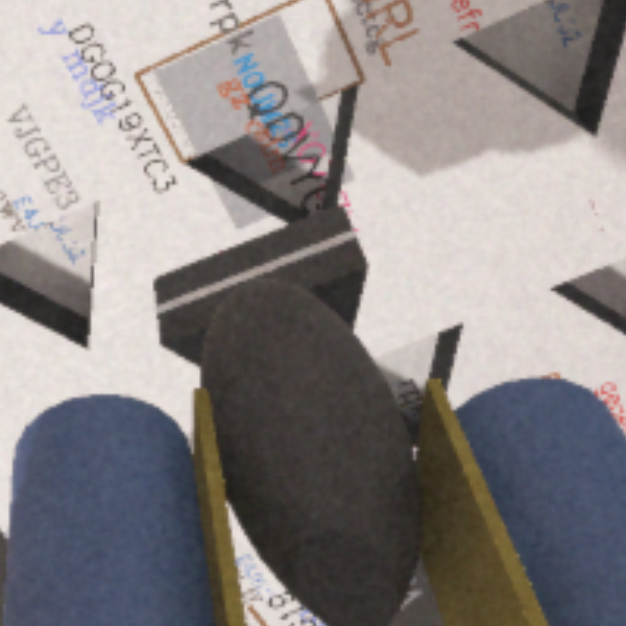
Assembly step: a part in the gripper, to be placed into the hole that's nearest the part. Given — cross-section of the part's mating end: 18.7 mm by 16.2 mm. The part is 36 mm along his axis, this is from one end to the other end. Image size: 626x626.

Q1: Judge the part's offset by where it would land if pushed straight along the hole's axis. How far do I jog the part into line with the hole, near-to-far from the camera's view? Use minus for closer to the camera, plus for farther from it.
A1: +3.6 mm
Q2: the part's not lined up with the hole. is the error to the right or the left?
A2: to the left
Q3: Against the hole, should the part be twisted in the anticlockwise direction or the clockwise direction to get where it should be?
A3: anticlockwise
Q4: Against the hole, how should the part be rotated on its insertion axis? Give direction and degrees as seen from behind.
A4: Anticlockwise 2.0°
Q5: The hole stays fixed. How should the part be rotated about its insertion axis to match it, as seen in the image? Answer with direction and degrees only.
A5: counterclockwise 2.0 degrees
